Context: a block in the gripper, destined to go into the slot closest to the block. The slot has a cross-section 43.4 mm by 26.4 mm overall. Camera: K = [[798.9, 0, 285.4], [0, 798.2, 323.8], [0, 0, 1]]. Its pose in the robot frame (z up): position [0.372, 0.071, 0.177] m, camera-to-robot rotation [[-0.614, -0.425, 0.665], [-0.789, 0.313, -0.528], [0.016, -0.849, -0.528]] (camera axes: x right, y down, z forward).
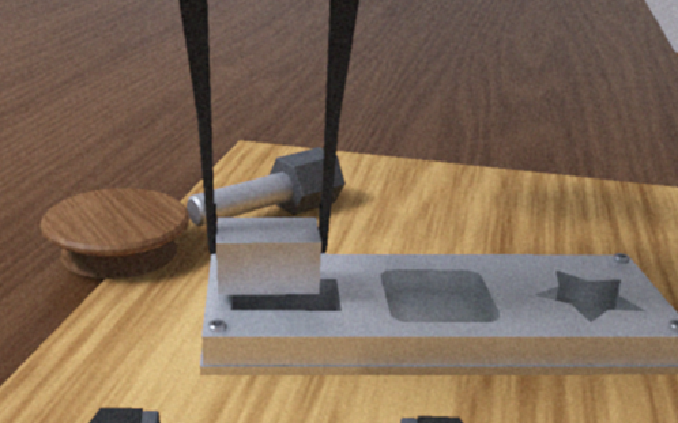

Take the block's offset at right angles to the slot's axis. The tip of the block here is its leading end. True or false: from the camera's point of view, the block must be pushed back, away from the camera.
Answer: False
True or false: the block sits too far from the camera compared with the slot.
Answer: True
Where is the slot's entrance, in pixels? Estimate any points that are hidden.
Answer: (285, 294)
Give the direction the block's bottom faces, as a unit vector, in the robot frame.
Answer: [0.00, 0.00, -1.00]
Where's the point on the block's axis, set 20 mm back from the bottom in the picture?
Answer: (268, 236)
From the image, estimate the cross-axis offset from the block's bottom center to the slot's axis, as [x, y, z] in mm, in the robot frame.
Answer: [-7.2, -3.4, 0.0]
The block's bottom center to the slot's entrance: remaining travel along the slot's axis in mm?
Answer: 4 mm
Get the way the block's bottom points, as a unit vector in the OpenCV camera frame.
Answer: [-0.02, 0.85, 0.53]
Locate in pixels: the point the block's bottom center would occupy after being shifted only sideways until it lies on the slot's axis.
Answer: (285, 285)
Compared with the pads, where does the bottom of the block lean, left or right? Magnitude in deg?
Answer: 0°
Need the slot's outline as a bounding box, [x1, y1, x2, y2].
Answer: [230, 278, 341, 311]
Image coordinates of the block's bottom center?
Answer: (267, 281)
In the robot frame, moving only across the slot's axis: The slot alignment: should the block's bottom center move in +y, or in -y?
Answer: -y
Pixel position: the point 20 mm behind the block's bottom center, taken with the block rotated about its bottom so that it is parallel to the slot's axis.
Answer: (268, 236)
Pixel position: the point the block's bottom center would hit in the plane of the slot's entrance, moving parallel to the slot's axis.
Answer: (267, 289)
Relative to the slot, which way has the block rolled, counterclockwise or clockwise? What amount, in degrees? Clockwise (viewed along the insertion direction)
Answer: counterclockwise, 1°
